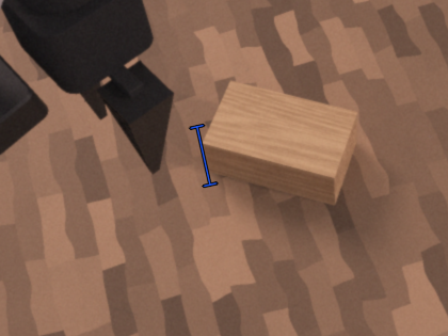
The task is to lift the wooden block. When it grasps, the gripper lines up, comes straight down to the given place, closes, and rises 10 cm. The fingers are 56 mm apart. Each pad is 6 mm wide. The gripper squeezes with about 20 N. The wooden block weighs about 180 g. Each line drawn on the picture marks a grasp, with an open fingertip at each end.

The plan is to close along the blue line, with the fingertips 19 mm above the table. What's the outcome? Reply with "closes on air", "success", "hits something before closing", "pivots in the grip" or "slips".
slips
